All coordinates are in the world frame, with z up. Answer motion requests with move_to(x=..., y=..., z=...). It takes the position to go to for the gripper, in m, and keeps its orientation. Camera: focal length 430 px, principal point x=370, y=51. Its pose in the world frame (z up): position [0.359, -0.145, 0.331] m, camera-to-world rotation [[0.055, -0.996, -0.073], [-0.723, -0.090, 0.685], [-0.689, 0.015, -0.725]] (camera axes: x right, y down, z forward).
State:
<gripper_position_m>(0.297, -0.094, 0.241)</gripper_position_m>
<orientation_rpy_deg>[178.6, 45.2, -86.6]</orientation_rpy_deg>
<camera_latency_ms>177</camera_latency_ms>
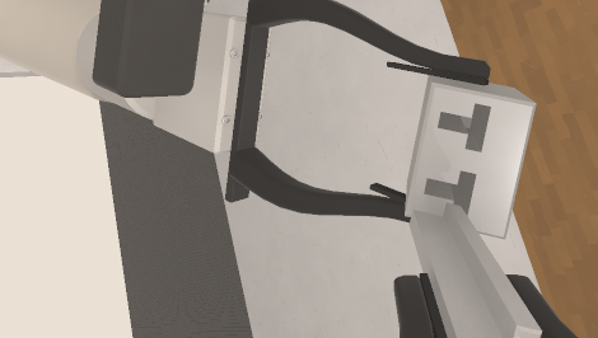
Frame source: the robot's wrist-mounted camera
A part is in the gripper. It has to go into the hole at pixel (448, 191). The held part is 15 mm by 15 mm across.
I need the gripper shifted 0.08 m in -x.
move_to(x=0.217, y=-0.094, z=0.241)
